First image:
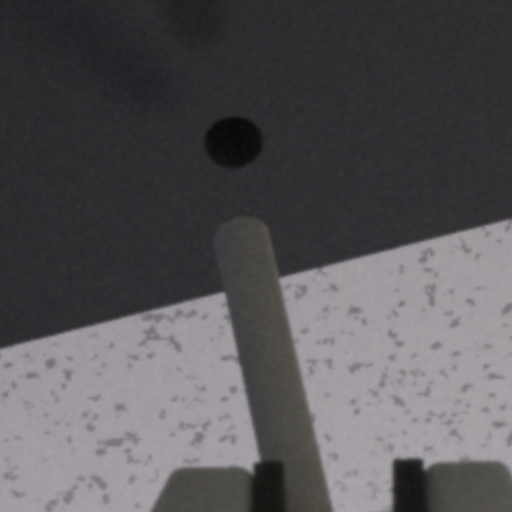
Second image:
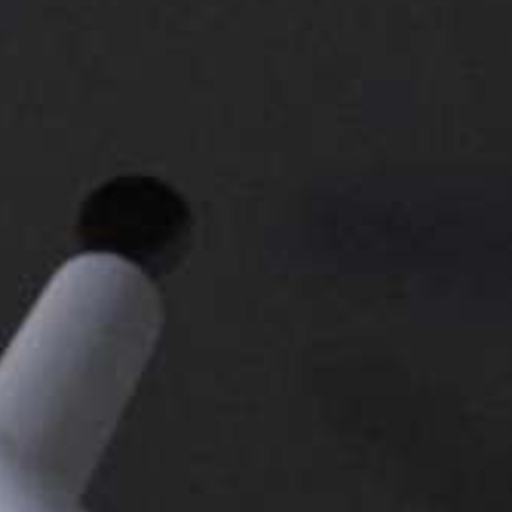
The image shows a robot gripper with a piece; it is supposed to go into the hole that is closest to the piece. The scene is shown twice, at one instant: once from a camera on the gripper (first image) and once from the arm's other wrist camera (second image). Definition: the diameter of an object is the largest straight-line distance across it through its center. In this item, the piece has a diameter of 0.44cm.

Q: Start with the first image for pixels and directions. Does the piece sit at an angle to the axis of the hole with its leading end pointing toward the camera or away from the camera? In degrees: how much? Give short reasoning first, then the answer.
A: If it were straight, the piece would be seen about 37° from end-on
It's seen about 46° from end-on
Its back end leans 46 - 37 = 9° away from the camera, so its leading end points toward the camera
Final answer: toward, 9 deg

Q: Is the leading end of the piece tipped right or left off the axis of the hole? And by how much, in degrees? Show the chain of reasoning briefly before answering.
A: Leading end at (240, 234)
20 mm back along its center line: (283, 430)
If it were straight, that would be at (256, 406)
The difference has a component of 25.3 px right
At about 13.62 px/mm, that's 25.3 / 13.62 = 1.9 mm
Its back end leans asin(1.9 / 20) = 5° that way, so its leading end points left
Final answer: left, 5 deg

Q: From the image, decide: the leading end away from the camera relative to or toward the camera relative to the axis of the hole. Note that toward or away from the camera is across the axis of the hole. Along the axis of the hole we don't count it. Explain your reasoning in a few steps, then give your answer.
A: The first image: leading end at (240, 234), hole at (233, 142)
The second image: leading end at (105, 307), hole at (137, 230)
Let g be the gap along the axis, d the offset away from the first image's camera, and s the offset to the right in the first image
s ≈ -0.1 mm
In the first image it looks 7.1 mm out along the axis: 0.57 g + 0.82 d = 7.1
In the second image it looks 2.9 mm out along the axis: 0.38 g - 0.63 d + 0.68 s = 2.9
Solving: g = 10.3 mm, d = 1.5 mm
Final answer: away

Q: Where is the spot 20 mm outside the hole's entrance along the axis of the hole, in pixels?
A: (247, 298)

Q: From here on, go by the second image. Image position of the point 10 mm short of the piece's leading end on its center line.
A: (46, 414)

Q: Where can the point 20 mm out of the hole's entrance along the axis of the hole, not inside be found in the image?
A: (125, 457)

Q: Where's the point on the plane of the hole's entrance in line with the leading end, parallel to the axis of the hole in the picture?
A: (113, 204)

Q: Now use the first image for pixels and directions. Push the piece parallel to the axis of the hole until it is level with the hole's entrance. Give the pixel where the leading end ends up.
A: (233, 158)
